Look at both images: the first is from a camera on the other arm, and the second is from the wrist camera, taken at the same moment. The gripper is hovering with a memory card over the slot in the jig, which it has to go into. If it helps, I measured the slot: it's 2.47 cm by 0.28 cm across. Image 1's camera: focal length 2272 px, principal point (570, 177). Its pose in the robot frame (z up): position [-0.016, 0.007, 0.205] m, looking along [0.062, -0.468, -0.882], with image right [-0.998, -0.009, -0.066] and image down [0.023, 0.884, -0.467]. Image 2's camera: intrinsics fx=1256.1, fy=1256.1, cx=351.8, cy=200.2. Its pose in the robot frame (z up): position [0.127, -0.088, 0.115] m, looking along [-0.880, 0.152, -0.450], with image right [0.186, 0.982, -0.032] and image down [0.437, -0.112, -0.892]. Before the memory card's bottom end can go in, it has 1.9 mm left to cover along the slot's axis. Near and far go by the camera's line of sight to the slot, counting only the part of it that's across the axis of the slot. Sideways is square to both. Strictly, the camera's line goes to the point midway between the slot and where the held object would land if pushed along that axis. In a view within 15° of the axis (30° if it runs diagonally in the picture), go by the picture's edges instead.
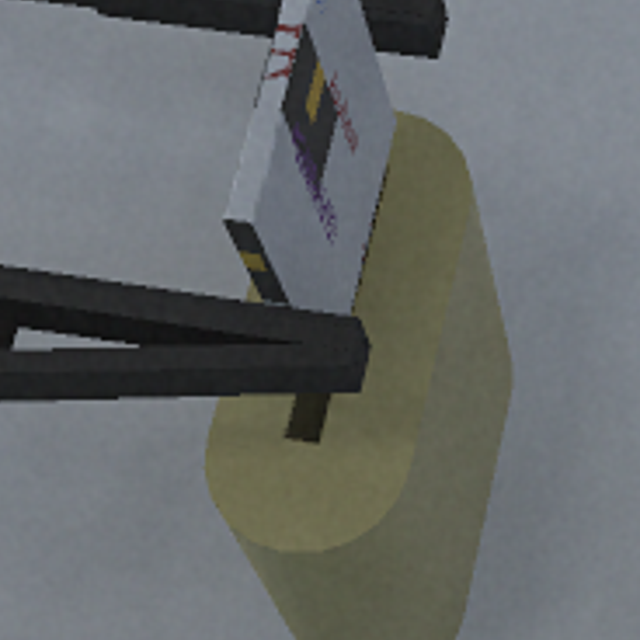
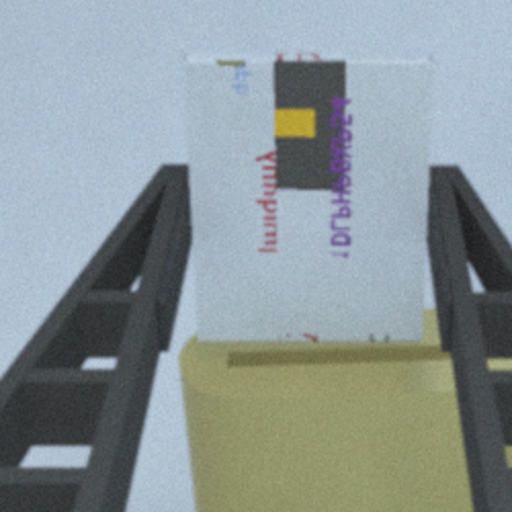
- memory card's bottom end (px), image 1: (352, 252)
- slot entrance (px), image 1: (337, 298)
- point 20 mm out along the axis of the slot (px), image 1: (295, 183)
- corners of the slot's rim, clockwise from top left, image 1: (355, 163), (387, 168), (318, 442), (284, 437)
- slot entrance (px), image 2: (342, 355)
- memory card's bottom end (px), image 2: (310, 337)
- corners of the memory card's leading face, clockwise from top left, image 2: (200, 332), (420, 332), (422, 343), (198, 342)
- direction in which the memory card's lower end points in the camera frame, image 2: [-0.01, 0.89, 0.45]
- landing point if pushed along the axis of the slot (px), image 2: (311, 352)
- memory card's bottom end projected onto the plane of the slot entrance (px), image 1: (356, 262)
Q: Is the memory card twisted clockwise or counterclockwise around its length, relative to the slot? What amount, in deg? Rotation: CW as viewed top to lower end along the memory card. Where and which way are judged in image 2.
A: 0 degrees
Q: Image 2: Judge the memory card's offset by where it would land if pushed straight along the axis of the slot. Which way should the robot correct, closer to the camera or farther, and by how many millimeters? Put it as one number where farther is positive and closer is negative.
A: -1 mm
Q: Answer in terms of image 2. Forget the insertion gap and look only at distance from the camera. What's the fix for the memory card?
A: Move it toward the camera.
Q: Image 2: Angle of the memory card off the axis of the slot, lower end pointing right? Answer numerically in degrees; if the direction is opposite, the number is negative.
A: -2
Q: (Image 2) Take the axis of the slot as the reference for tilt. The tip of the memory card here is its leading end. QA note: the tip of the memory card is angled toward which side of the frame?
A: Left
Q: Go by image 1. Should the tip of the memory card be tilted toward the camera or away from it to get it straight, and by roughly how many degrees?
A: Toward the camera, 2°
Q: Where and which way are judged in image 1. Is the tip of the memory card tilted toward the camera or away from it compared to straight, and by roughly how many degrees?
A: Away from the camera, 2°
